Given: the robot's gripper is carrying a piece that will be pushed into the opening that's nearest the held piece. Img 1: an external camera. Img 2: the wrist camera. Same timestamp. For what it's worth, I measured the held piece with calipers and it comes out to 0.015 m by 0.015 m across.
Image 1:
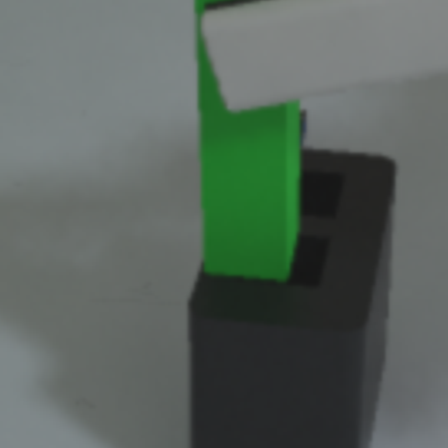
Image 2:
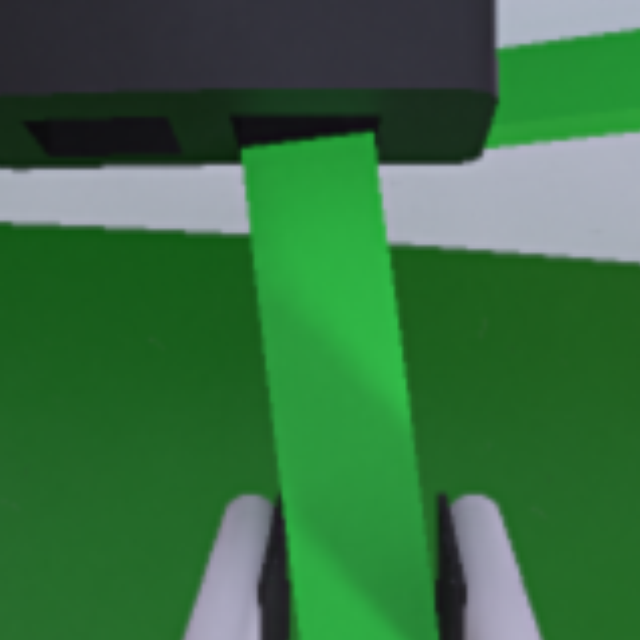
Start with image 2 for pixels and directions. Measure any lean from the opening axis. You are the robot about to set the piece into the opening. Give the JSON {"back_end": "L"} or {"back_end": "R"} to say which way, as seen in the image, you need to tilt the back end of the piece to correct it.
{"back_end": "L"}

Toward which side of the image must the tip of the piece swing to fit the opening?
Right

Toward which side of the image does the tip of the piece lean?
Left

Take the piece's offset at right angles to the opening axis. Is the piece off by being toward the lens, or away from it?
Away from the lens, 5.3 mm.
